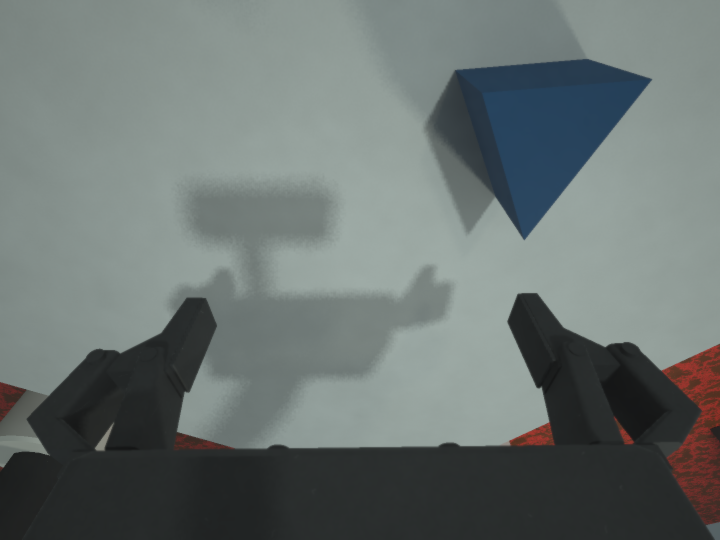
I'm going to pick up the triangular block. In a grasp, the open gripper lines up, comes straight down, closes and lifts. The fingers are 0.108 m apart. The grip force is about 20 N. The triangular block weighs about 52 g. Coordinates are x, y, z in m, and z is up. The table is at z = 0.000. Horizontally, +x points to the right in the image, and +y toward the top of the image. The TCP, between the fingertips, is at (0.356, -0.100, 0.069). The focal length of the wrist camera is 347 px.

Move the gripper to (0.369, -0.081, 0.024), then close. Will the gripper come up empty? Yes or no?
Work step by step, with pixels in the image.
Open fingertips: (264, 203) and (517, 200)
Their height above the table: 0.024 m
Way in: a finger hits the triangular block at (539, 201).
Answer: Yes
